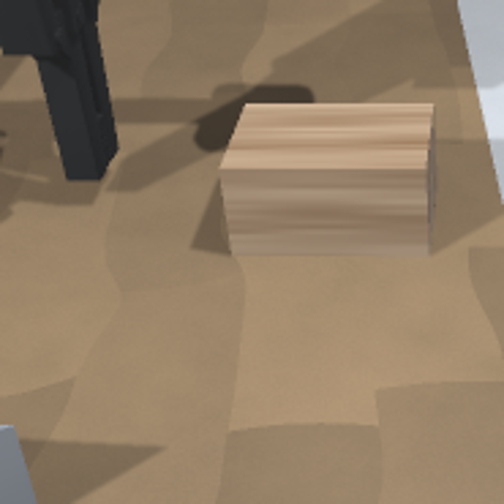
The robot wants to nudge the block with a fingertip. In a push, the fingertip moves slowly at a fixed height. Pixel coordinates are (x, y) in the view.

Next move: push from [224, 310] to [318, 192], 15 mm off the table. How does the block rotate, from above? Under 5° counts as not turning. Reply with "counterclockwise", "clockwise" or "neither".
neither
